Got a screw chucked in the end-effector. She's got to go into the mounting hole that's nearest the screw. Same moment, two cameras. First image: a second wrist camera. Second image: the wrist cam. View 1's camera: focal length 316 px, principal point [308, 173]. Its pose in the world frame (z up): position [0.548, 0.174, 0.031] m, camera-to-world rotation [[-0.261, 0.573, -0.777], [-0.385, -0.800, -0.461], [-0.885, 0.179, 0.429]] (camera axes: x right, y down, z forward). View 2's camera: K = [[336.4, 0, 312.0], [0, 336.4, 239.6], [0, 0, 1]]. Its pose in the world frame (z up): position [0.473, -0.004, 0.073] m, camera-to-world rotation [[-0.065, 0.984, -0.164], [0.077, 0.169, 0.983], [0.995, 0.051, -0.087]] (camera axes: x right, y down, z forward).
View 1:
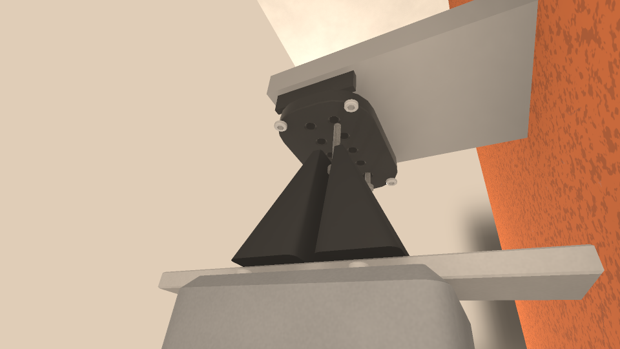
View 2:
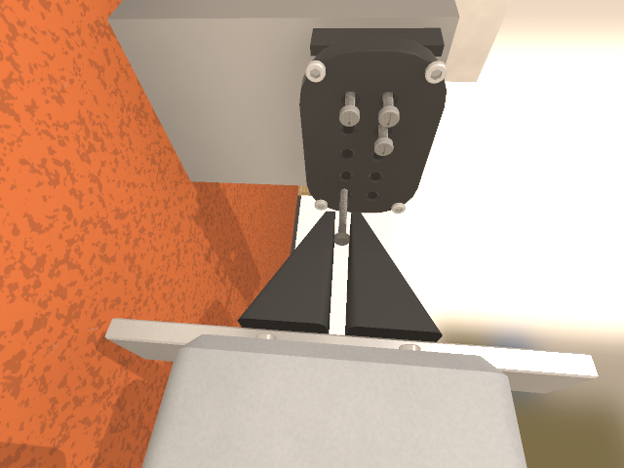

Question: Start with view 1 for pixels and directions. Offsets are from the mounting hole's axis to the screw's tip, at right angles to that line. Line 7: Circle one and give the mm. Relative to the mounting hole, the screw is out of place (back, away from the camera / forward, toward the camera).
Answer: Back, away from the camera, 2 mm

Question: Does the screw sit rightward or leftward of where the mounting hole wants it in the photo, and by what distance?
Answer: Rightward, 2 mm
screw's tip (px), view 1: [337, 125]
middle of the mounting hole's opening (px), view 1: [334, 120]
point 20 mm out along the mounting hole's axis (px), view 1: [331, 160]
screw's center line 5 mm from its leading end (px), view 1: [337, 134]
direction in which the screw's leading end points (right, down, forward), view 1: [0.09, -0.84, 0.54]
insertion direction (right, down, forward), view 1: [0.09, -0.84, 0.54]
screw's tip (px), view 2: [344, 191]
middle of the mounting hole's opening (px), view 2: [345, 195]
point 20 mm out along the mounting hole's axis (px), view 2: [343, 236]
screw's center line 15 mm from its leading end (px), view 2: [342, 221]
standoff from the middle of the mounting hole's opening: 0.000 m
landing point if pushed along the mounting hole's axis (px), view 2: [344, 190]
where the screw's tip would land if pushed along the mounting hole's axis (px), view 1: [337, 125]
